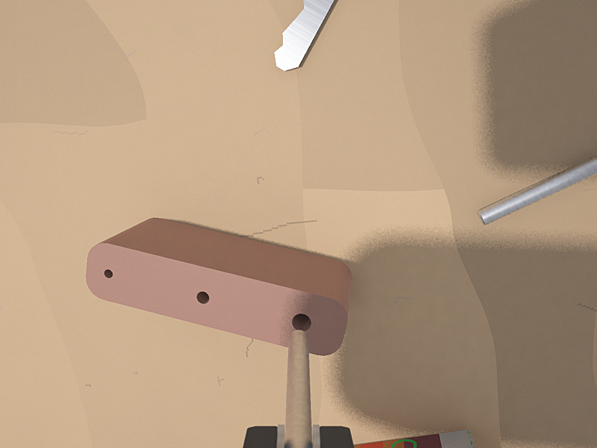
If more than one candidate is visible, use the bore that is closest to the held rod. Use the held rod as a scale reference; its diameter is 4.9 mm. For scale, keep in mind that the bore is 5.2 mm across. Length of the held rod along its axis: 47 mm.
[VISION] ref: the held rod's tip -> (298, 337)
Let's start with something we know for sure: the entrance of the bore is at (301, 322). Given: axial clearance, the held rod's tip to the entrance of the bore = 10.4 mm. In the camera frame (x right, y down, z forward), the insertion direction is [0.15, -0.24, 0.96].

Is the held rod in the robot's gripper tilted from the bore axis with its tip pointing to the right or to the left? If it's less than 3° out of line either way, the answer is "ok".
Left

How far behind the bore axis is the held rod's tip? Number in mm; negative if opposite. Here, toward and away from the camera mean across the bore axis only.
-1

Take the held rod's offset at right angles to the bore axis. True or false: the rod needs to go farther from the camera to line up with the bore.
True

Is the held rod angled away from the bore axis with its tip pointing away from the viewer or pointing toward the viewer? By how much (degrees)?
1.7° toward

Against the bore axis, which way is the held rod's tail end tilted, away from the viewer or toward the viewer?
Away

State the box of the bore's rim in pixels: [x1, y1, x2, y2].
[292, 313, 311, 331]

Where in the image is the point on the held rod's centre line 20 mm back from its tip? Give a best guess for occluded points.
(298, 391)

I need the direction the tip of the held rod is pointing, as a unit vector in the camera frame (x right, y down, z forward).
[0.00, -0.31, 0.95]

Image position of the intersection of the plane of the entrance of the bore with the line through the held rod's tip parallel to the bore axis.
(304, 319)

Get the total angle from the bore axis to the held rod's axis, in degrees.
9.6
